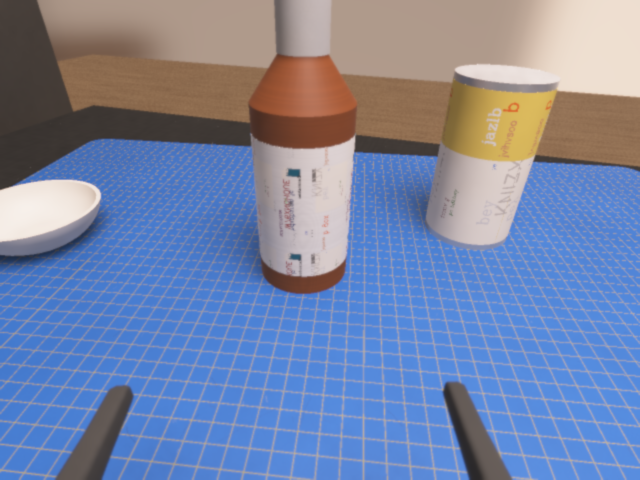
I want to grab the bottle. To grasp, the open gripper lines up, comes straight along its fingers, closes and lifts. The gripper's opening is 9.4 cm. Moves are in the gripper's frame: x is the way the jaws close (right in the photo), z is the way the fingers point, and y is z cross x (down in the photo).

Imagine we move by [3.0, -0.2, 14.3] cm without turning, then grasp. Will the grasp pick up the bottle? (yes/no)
no

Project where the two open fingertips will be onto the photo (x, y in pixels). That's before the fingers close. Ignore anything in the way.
[270, 180] and [424, 181]

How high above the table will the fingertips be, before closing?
7.0 cm

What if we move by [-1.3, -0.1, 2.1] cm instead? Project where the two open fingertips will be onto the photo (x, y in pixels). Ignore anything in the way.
[116, 335] and [390, 332]

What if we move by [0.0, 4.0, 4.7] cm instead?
[192, 354] and [397, 352]

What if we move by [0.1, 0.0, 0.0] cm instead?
[135, 391] and [447, 387]

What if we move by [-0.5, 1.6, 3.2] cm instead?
[160, 345] and [399, 343]

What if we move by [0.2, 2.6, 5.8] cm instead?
[198, 314] and [400, 313]

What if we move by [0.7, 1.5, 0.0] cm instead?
[167, 419] and [457, 414]

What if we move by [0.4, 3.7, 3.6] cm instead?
[194, 370] and [412, 367]
